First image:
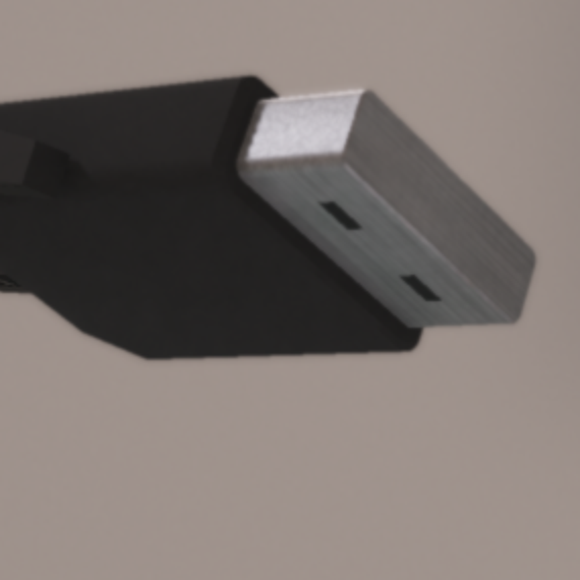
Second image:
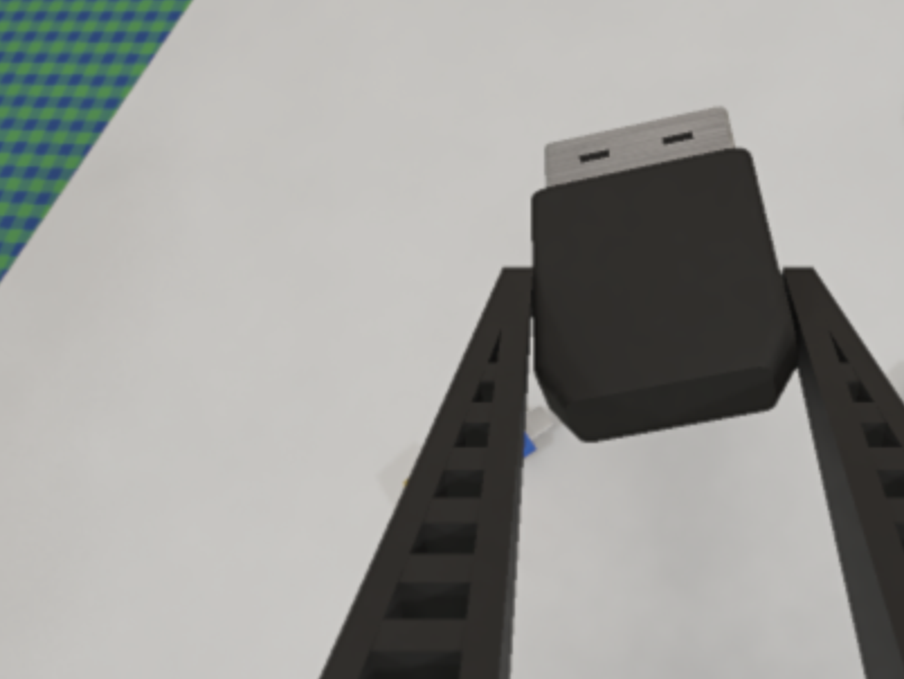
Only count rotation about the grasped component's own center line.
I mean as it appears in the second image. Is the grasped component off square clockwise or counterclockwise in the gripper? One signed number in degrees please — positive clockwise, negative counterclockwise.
-14

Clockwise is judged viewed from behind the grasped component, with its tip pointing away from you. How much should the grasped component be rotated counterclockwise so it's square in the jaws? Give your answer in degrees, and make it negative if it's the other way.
-14
